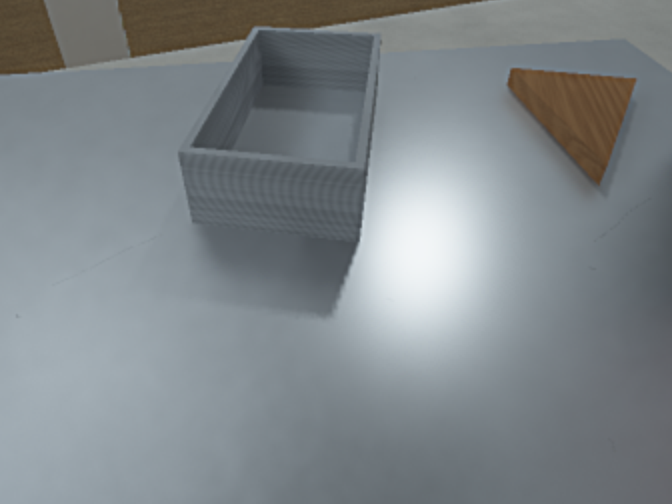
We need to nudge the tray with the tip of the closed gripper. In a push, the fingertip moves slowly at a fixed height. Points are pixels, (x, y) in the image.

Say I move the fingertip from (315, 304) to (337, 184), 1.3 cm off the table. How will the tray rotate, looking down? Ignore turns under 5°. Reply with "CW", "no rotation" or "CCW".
CCW
